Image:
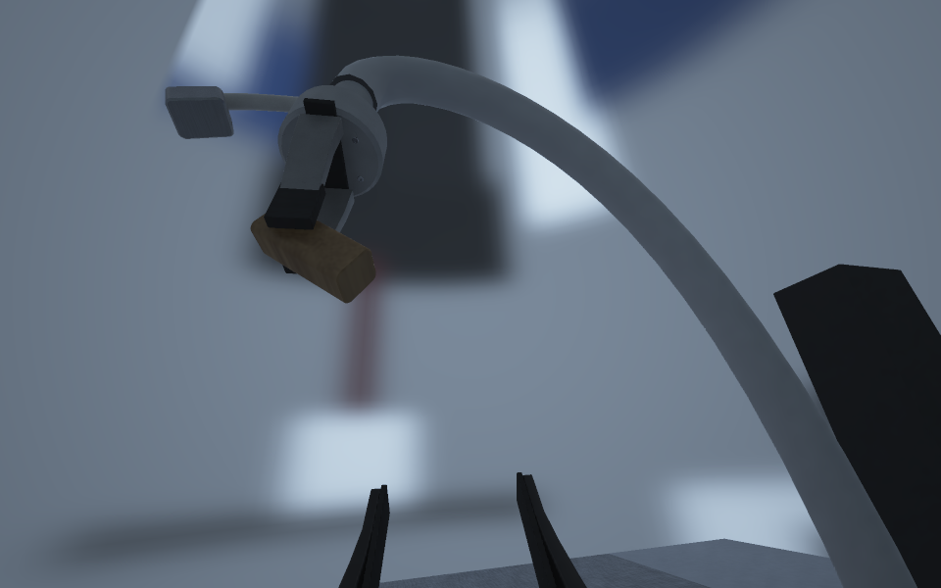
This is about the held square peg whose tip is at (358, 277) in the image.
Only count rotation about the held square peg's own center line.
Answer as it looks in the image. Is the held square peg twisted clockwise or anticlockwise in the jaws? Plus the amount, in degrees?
Anticlockwise, 5°
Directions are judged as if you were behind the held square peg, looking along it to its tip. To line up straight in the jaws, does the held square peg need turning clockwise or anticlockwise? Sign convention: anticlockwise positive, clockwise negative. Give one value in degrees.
5
